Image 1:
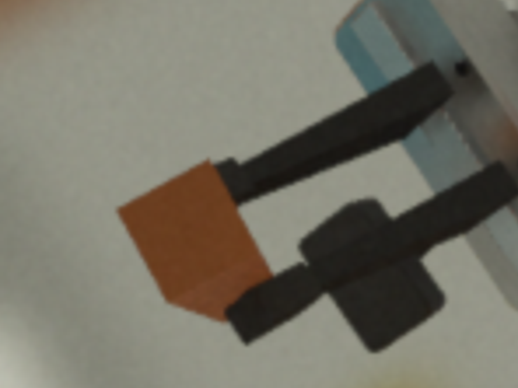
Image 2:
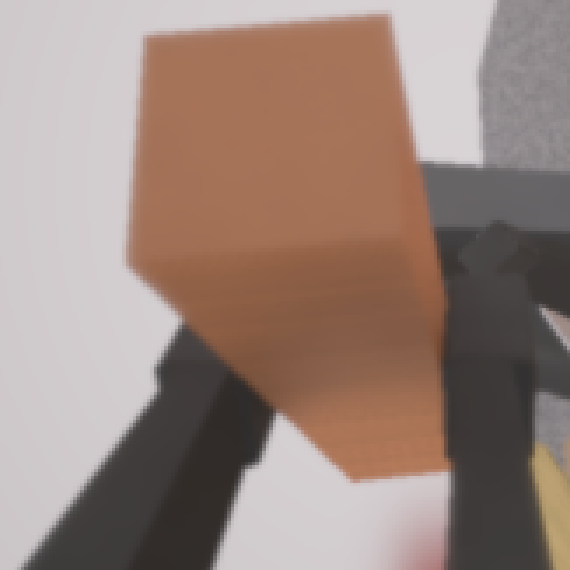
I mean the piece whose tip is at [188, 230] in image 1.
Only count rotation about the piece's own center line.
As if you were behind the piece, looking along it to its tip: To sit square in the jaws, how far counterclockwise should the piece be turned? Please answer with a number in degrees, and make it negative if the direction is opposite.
-5
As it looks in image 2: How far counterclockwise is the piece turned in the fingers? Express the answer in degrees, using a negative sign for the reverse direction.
5
